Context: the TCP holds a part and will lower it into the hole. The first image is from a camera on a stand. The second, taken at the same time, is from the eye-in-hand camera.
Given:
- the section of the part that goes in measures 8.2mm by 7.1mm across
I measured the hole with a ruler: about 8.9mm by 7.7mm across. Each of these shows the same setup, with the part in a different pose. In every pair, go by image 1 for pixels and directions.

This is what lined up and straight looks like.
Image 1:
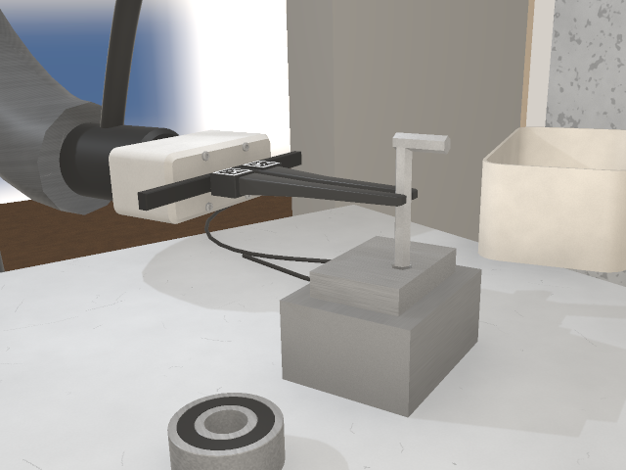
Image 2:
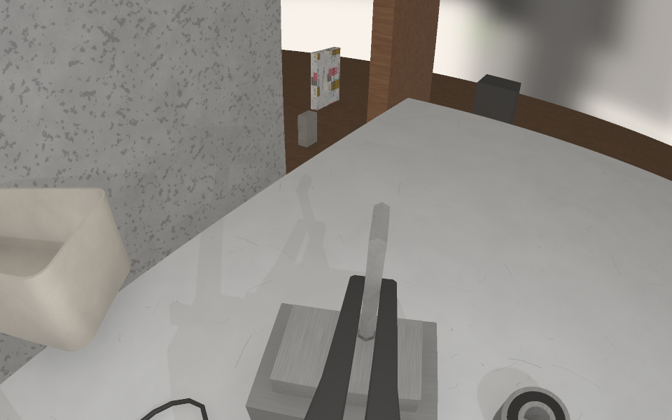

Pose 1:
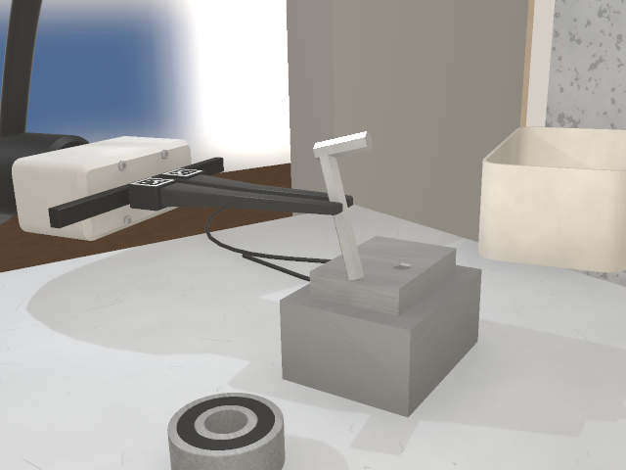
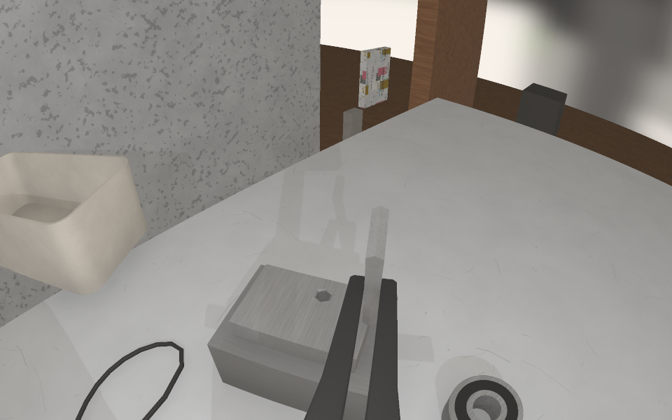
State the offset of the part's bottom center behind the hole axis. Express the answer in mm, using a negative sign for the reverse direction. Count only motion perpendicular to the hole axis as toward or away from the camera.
-20.8
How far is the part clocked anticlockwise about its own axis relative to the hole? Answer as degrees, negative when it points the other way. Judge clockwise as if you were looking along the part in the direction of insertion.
8
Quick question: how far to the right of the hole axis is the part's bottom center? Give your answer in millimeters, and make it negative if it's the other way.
-21.4
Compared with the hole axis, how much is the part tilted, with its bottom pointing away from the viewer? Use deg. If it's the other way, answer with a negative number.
-5
